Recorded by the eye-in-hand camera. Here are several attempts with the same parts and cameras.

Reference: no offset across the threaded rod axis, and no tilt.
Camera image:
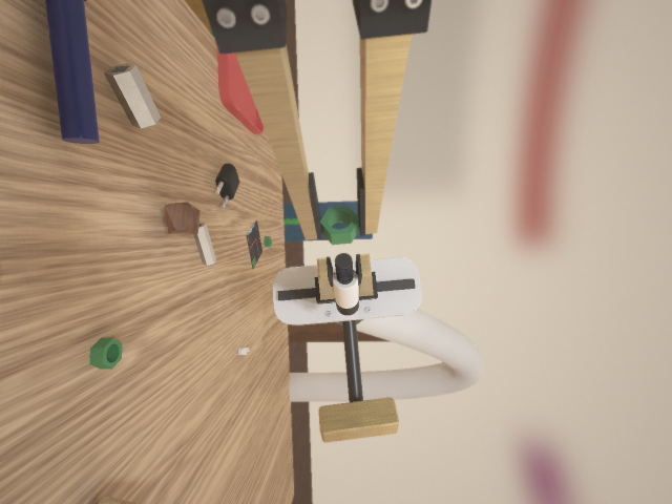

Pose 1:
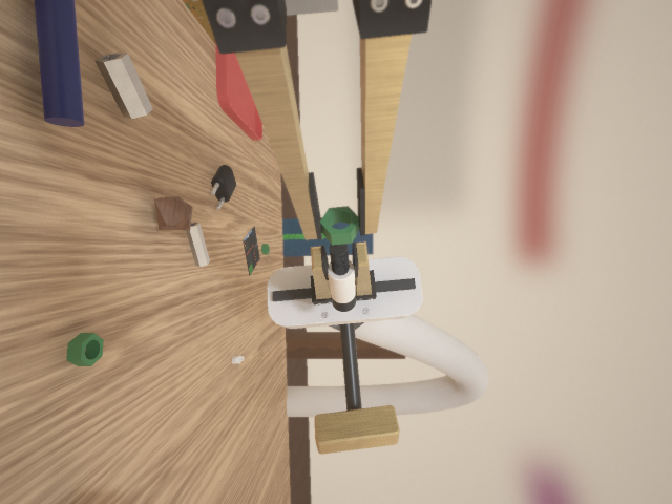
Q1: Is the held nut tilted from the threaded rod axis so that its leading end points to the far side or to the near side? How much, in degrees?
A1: 3° to the far side

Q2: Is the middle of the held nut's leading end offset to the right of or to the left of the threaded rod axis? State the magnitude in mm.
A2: 1.9 mm right
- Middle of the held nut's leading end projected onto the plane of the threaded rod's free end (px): [342, 247]
